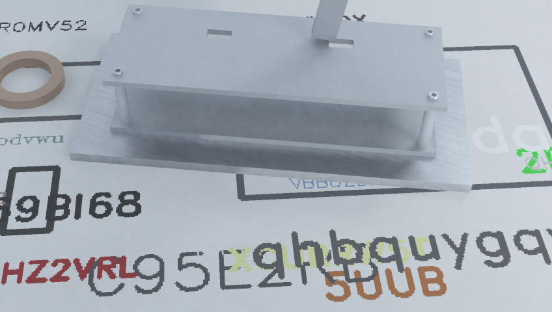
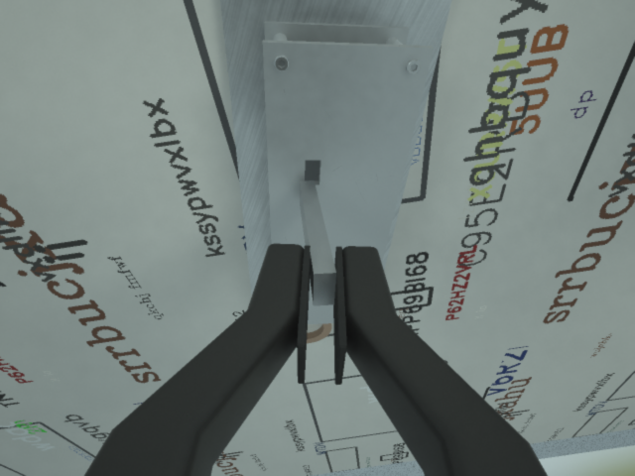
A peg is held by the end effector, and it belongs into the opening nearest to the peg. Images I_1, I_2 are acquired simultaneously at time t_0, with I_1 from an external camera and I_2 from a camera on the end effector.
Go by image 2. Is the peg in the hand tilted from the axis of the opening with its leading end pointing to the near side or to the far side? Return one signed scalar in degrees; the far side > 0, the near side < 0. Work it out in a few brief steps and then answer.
If it were straight, the peg would be seen about 35° from end-on
It's seen about 25° from end-on
Its rear end leans 35 - 25 = 10° to the near side, so its leading end points to the far side
Answer: 10

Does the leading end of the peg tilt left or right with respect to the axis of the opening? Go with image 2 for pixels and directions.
left

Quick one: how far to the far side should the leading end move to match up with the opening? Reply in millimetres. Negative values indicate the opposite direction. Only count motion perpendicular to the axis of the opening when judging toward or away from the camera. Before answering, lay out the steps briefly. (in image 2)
Image 2: leading end at (306,193), opening at (312,172)
Image 1: leading end at (323,35), opening at (341,43)
Let g be the gap along the axis, d the offset away from image 2's camera, and s the offset to the right in image 2
s ≈ -3.3 mm
In image 2 it looks 7.5 mm out along the axis: 0.52 g + 0.85 d + 0.02 s = 7.5
In image 1 it looks 2.7 mm out along the axis: 0.78 g - 0.12 d - 0.62 s = 2.7
Solving: g = 2.0 mm, d = 7.7 mm
Answer: -7.7
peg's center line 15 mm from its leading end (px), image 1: (331,8)
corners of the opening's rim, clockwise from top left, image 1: (329,38), (353,39), (353,48), (328,46)
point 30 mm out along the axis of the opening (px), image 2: (320,222)
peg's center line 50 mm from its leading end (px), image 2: (321,270)
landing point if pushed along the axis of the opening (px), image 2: (306,190)
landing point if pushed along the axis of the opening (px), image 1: (323,39)
